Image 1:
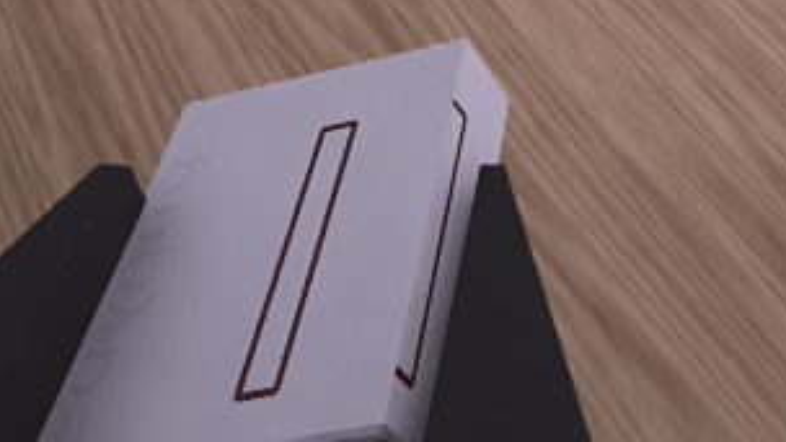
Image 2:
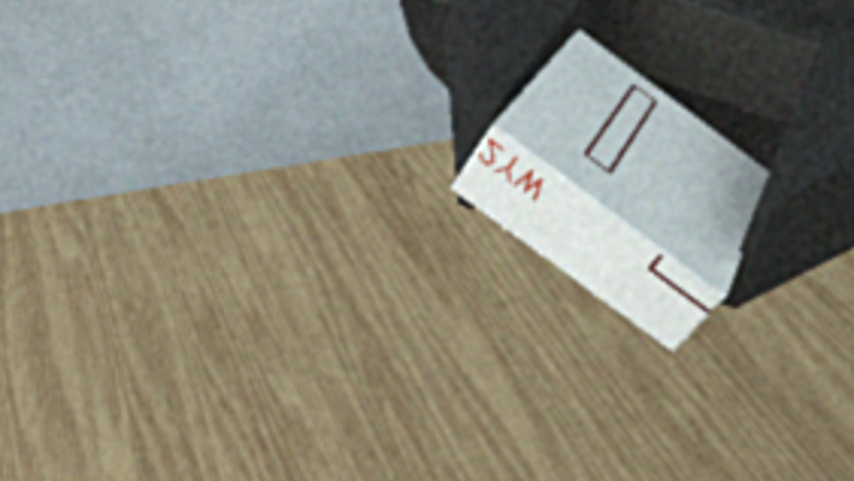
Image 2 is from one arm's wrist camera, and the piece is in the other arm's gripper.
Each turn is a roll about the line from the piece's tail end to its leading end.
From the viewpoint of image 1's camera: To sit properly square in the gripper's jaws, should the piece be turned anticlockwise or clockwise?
Clockwise
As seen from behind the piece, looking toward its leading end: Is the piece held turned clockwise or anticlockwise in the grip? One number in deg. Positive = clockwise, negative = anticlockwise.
-18.6
